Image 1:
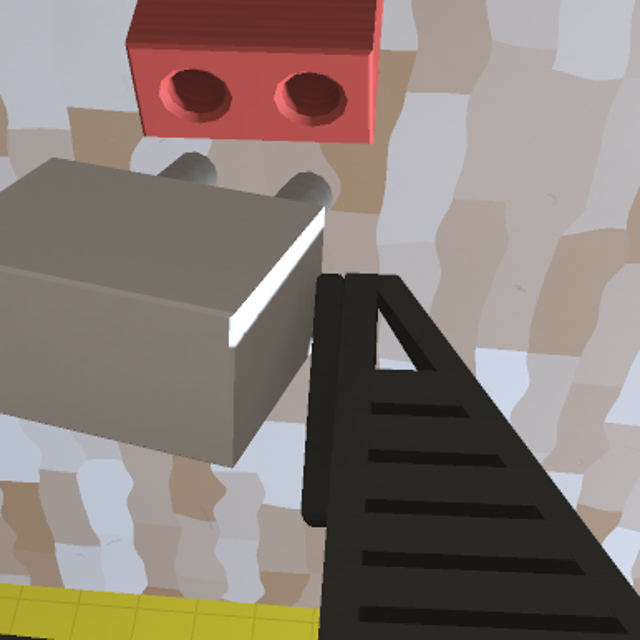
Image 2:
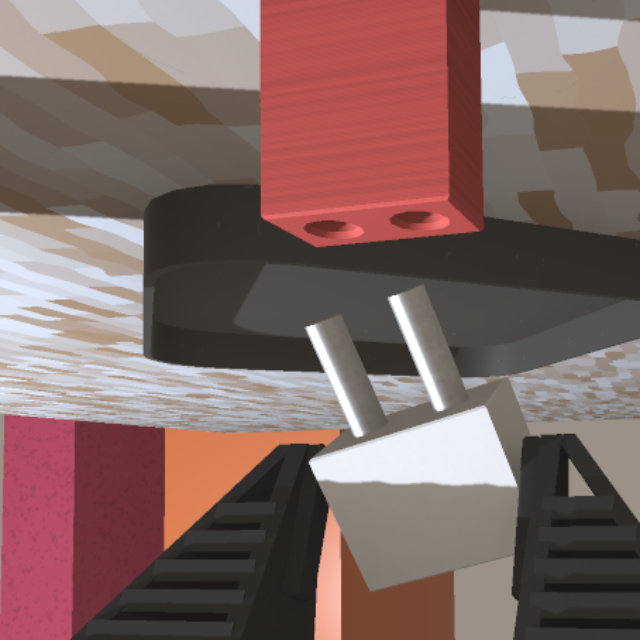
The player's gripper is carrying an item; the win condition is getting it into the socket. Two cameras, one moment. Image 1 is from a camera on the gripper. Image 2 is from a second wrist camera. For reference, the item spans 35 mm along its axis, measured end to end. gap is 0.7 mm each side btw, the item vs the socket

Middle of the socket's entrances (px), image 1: (253, 97)
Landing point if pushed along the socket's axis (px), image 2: (362, 222)
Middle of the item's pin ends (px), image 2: (363, 305)
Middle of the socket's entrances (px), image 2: (376, 225)
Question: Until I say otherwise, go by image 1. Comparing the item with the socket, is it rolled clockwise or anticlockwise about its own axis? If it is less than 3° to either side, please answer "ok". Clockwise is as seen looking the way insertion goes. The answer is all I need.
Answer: ok
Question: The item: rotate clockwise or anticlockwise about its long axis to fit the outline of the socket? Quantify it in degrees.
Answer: 0°
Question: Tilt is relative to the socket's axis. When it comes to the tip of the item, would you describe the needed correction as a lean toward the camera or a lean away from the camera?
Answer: Toward
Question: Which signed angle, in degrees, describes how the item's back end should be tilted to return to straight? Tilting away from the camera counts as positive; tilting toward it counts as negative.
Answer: +20°
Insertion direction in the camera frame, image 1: [0.05, -0.75, 0.66]
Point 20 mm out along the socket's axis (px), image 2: (377, 380)
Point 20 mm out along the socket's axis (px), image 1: (227, 241)
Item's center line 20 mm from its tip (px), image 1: (164, 270)
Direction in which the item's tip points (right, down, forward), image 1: [0.28, -0.40, 0.87]
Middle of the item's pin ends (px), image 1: (252, 184)
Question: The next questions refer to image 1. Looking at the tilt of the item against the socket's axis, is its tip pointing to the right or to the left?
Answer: Right
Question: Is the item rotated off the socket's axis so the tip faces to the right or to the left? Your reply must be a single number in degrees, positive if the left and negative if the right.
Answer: -18
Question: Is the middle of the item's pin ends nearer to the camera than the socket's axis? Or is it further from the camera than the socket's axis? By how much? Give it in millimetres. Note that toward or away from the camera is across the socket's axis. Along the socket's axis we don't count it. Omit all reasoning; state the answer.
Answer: 1.5 mm further
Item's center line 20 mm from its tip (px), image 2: (424, 448)
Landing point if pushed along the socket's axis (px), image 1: (264, 110)
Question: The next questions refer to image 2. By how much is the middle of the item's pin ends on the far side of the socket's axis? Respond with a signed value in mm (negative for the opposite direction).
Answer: -1.1
